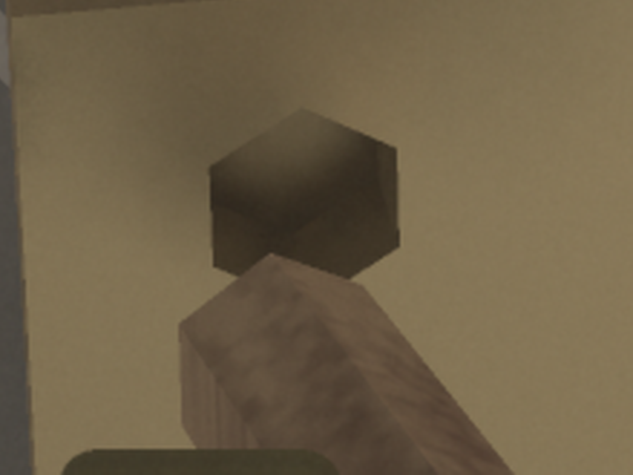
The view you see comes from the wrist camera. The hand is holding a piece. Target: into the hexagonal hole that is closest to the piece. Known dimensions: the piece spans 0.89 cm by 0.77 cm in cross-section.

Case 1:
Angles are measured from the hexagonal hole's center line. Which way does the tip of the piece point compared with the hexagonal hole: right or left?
Left
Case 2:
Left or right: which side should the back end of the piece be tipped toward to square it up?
Left
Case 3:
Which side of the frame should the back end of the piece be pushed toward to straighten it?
Left
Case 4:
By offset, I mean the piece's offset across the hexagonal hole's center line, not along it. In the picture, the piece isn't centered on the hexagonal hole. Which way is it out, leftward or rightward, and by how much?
Leftward, 2.7 mm
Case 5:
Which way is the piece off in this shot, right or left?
It's off to the left.
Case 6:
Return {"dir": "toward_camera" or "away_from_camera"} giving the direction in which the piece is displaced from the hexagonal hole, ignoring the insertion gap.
{"dir": "away_from_camera"}
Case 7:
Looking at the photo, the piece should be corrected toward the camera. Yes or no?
Yes
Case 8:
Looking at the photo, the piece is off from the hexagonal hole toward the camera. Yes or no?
No
